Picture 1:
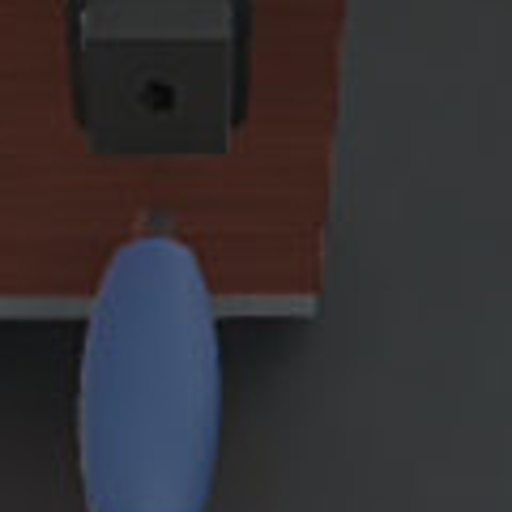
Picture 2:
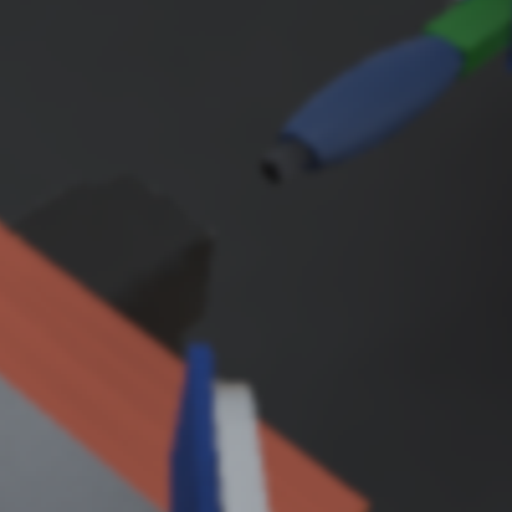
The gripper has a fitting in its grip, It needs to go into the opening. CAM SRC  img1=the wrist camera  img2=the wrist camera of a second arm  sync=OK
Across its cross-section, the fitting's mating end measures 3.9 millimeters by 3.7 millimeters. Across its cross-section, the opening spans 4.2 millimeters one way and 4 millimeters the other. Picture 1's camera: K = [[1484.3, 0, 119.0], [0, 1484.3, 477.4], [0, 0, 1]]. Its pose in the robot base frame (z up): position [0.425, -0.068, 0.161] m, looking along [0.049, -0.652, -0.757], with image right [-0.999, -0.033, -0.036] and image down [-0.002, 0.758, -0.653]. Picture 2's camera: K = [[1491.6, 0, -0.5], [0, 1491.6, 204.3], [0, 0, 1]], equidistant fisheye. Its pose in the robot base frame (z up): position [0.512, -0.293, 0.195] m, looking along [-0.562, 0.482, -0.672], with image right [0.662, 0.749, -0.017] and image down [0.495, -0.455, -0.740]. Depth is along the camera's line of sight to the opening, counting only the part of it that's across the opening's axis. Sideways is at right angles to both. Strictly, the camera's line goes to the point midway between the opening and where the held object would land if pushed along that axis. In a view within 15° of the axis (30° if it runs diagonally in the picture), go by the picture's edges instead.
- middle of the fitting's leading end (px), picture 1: (154, 220)
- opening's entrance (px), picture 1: (158, 98)
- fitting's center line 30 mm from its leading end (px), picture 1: (147, 462)
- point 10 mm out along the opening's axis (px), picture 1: (156, 159)
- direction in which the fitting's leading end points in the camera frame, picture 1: [0.03, -0.76, 0.65]
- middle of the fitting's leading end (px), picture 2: (271, 171)
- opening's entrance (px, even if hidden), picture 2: (165, 244)
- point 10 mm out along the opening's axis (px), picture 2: (221, 205)
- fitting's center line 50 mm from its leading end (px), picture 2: (488, 21)
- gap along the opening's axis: 19.4 mm
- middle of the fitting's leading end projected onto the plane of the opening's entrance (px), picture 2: (165, 243)
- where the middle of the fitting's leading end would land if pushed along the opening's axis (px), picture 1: (158, 97)

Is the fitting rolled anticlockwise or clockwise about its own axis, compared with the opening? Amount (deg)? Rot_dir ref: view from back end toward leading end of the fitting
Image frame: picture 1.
Hard to tell from this view: somewhere between 14° clockwise and 17° anticlockwise. I'd look again from closer, or from another side.

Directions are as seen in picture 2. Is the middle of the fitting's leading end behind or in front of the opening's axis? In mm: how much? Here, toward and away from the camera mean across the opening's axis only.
in front, 0.1 mm

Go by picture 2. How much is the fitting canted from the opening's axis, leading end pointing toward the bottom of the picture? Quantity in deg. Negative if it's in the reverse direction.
0
